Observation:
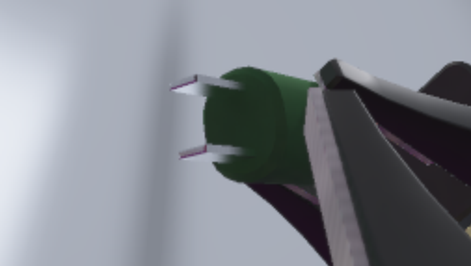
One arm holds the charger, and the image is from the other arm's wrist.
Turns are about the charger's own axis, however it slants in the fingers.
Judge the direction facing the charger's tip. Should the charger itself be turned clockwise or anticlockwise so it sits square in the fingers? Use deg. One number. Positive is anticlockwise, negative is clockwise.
29.1
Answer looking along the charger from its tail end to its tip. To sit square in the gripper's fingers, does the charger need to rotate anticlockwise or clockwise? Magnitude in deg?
29.1 deg clockwise
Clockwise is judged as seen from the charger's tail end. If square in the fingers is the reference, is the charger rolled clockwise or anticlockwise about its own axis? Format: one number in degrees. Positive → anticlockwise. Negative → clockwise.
29.1
